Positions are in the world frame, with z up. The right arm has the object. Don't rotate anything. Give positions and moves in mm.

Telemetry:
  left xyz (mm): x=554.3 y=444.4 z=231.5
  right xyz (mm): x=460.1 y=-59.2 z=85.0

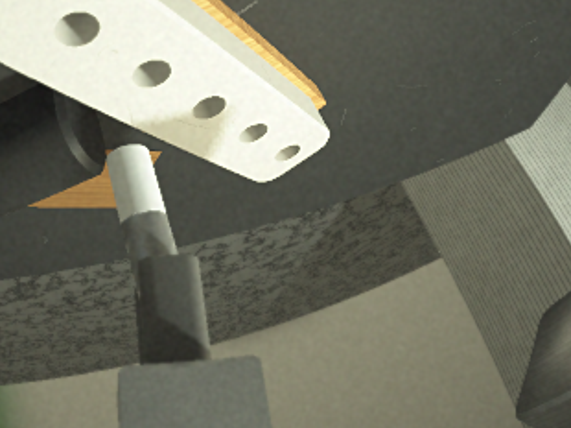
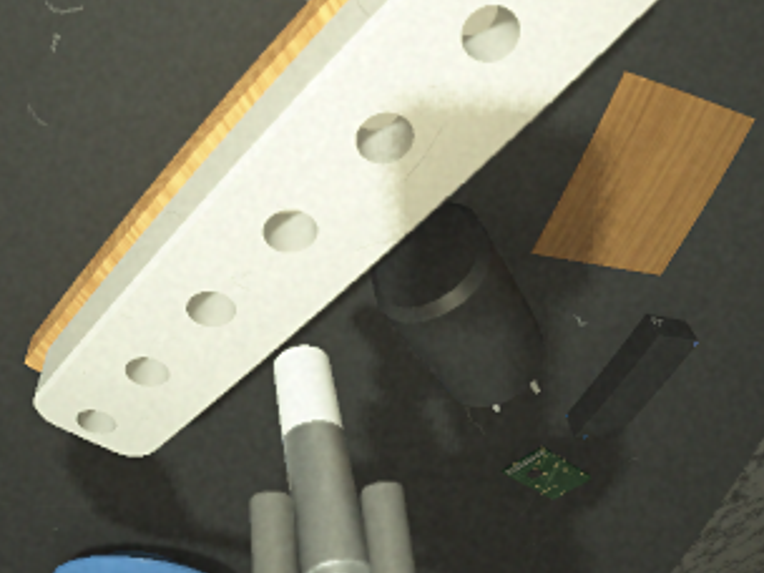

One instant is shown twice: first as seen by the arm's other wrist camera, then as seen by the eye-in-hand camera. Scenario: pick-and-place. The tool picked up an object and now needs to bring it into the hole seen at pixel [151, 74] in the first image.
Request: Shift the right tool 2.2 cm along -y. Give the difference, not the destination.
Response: x=0.0 y=-22.0 z=0.0

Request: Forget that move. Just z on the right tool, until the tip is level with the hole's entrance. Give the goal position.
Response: x=460.1 y=-59.2 z=60.1
